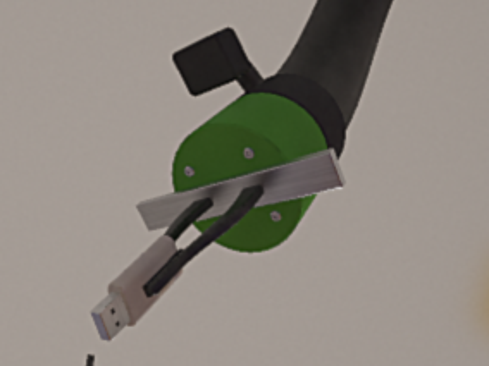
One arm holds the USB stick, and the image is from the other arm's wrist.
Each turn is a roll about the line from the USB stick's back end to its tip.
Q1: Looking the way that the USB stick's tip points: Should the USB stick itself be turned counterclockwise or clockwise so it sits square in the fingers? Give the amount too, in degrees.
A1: clockwise, 11 degrees
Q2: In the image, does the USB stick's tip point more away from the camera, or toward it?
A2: toward
